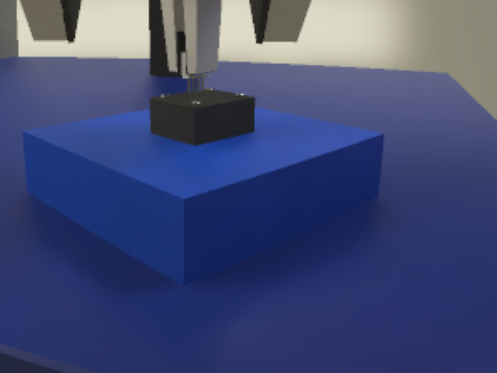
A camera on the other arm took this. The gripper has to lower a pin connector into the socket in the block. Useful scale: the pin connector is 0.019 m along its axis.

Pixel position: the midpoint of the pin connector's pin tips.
(196, 89)

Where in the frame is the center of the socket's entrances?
(196, 95)

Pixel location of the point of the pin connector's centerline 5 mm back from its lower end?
(195, 80)

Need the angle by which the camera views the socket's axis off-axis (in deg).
80°

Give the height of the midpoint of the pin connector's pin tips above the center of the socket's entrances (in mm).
3 mm

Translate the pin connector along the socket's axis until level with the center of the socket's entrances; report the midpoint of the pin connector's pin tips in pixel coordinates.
(196, 95)

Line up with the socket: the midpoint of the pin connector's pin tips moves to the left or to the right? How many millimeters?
0 mm

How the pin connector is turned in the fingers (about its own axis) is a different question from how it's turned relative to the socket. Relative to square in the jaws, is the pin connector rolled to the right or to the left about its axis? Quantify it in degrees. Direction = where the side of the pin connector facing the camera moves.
Hard to tell from this view: somewhere between 28° left and 6° right. I'd look again from closer, or from another side.

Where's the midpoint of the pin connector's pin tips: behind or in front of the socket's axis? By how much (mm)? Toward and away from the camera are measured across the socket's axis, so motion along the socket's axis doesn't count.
Unclear from this view: probably between 6 mm in front and 14 mm behind. A closer look or another angle would help.

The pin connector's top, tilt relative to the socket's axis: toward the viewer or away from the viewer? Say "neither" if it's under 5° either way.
neither

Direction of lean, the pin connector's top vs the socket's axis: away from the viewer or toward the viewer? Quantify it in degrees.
Away, 2°

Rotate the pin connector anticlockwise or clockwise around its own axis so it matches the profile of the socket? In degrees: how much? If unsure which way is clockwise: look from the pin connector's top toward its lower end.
Can't tell exactly from this view: somewhere between 29° clockwise and 5° anticlockwise. A closer look or another angle would help.
